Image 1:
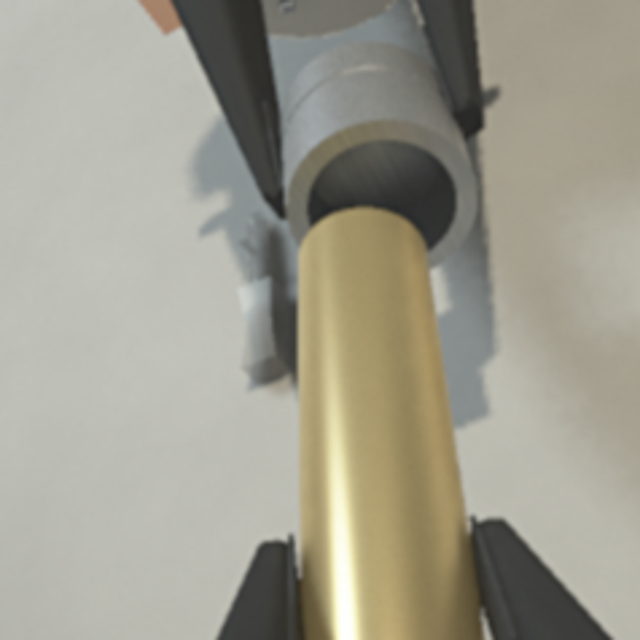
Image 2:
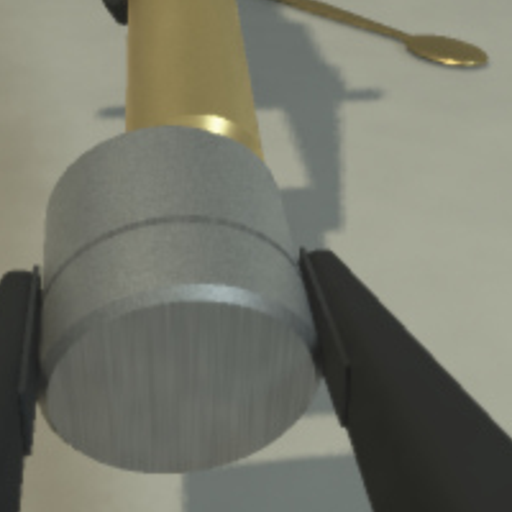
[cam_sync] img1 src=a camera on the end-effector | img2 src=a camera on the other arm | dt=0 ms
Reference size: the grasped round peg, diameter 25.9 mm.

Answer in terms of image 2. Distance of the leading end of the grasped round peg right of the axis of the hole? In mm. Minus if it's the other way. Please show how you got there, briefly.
Tip at [195, 179], hole at [165, 221]
Gap along the axis ≈ 11.7 mm
Pushed straight in, it lands at [201, 222]
Its miss has a component of 35.9 px right
Scale that way ≈ 5.86 px/mm
Offset = 35.9 / 5.86 = 6.1 mm
So: +6.1
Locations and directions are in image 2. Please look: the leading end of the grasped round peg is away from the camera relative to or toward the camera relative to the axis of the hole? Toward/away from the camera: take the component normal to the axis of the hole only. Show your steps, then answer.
Image 2: tip at [195, 179], hole at [165, 221]
Image 1: tip at [362, 256], hole at [382, 207]
Let g be the gap along the axis, d the offset away from image 2's camera, and s the offset to the right in image 2
s ≈ 6.1 mm
In image 2 it looks 6.9 mm out along the axis: 0.67 g - 0.74 d + 0.02 s = 6.9
In image 1 it looks 8.7 mm out along the axis: 0.56 g + 0.81 d + 0.17 s = 8.7
Solving: g = 11.7 mm, d = 1.4 mm
So: Away
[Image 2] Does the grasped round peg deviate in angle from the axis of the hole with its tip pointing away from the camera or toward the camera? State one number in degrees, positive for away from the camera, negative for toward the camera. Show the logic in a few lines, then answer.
Tip at [195, 179]
50 mm back along its center line: [184, 40]
If it were straight, that would be at [174, 39]
The difference has a component of 2.3 px away from the camera
At about 3.83 px/mm, that's 2.3 / 3.83 = 0.6 mm
Its rear end leans asin(0.6 / 50) = 1° that way, so its tip points toward the camera
So: -1
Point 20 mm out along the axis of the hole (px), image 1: [393, 265]
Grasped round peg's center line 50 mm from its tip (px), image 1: [377, 442]
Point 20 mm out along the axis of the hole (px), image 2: [158, 150]
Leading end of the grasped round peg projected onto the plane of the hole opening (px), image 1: [358, 222]
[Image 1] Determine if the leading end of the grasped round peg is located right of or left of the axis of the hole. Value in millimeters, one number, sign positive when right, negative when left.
-5.7
